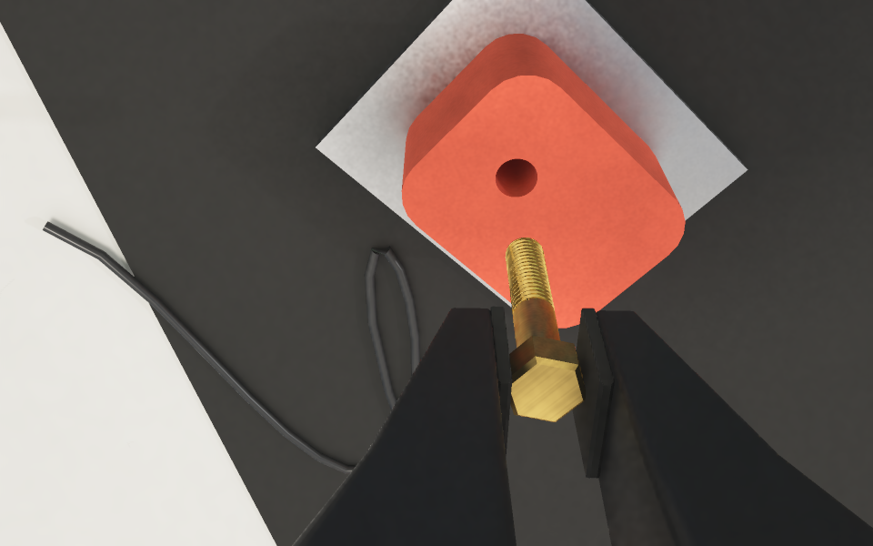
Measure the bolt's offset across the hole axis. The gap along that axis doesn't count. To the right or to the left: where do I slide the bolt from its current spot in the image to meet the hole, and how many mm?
To the right, 0.7 mm
